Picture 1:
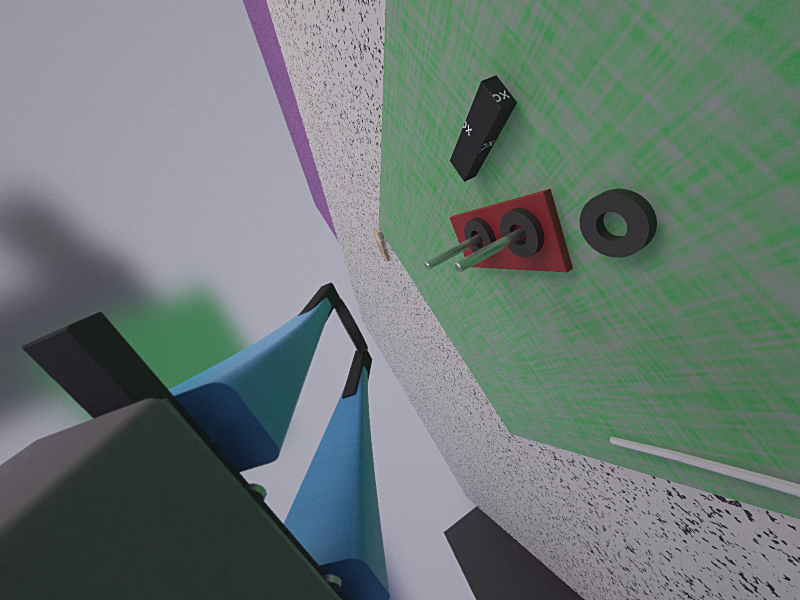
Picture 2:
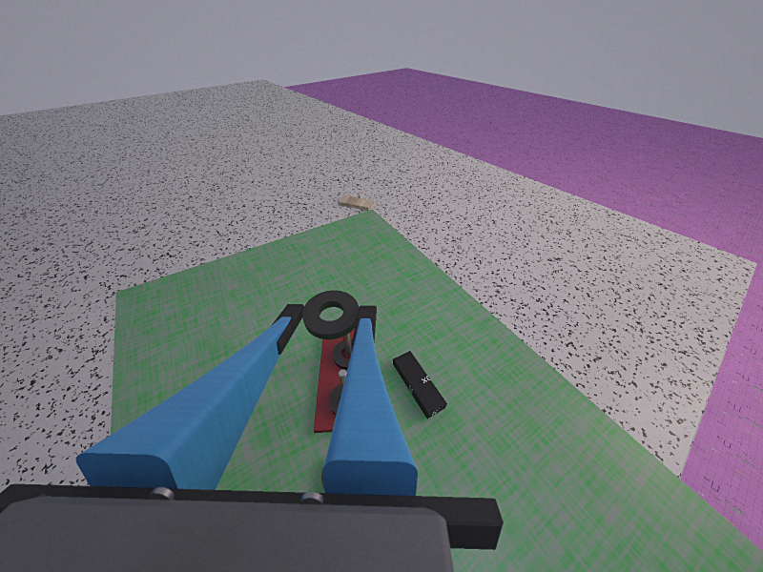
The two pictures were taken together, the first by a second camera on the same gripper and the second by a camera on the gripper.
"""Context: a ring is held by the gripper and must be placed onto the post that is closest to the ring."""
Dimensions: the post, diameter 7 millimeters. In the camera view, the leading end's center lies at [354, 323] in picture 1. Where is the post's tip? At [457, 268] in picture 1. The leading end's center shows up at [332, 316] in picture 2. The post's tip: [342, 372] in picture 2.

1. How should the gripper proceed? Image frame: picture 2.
It's lined up and straight, so push it straight on.
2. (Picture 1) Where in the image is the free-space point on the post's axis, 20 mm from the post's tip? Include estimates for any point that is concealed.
[431, 282]
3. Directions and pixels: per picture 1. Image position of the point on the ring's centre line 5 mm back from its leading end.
[346, 327]
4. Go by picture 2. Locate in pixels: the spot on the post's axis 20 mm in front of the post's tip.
[339, 360]
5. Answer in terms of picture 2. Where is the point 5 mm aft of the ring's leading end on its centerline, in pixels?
[331, 311]
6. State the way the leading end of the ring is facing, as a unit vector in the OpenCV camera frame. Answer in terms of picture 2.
[0.00, 0.70, 0.72]
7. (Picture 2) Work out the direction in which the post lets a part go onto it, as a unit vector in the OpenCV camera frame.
[0.00, 0.70, 0.72]
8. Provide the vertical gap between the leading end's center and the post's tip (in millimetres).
73.5
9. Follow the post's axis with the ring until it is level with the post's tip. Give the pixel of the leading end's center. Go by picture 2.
[343, 373]
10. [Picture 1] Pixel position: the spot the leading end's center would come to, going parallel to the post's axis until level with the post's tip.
[457, 267]
